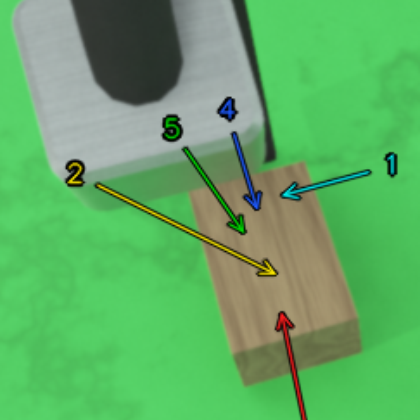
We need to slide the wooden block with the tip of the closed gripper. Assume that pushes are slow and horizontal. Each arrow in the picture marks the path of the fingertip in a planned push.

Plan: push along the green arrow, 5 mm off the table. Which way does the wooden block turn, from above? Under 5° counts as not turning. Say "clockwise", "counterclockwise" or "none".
none
